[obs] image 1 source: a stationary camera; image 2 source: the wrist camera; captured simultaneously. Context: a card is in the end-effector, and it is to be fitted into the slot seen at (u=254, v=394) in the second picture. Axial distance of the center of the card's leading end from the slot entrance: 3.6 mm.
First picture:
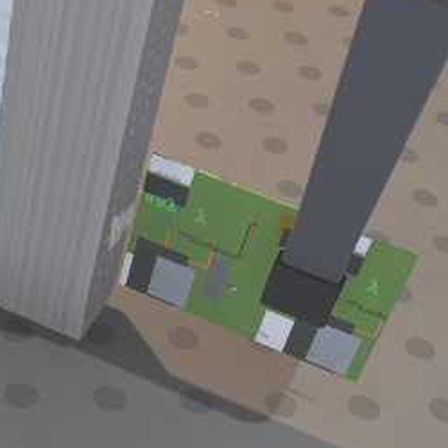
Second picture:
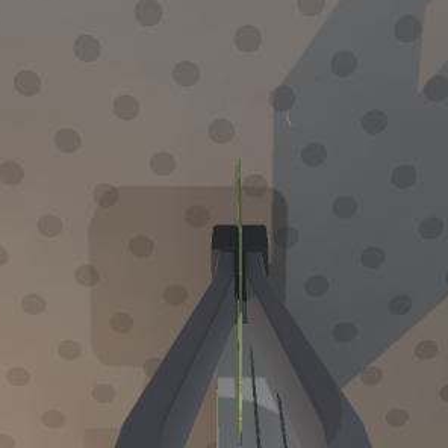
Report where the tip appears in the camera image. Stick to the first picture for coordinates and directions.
[134, 220]
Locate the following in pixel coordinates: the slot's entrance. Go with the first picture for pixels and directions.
[118, 225]
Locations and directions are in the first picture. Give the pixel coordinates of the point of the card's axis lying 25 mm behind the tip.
[205, 249]
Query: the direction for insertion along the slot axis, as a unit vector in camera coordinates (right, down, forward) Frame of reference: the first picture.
[-0.90, -0.39, 0.20]
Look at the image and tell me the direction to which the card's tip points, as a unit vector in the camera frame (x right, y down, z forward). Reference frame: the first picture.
[-0.90, -0.40, 0.20]
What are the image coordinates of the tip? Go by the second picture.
[240, 386]
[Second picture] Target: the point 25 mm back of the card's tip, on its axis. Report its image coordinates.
[240, 333]
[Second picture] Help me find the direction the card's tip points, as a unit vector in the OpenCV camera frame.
[0.01, 0.97, 0.26]
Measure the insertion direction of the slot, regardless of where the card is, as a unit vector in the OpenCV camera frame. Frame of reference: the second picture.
[0.01, 0.97, 0.26]
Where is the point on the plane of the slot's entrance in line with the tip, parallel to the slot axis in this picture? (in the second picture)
[240, 393]
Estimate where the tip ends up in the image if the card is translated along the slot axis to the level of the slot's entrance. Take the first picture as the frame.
[124, 216]
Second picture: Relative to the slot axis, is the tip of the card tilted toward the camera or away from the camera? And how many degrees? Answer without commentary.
0°
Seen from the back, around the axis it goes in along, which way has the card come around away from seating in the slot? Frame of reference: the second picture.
Clockwise
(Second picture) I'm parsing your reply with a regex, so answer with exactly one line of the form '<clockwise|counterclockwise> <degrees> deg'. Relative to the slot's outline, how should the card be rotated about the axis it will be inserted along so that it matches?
counterclockwise 2 deg
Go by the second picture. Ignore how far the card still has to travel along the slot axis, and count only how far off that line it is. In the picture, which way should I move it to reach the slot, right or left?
right
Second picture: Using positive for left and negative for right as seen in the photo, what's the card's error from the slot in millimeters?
+5.7 mm
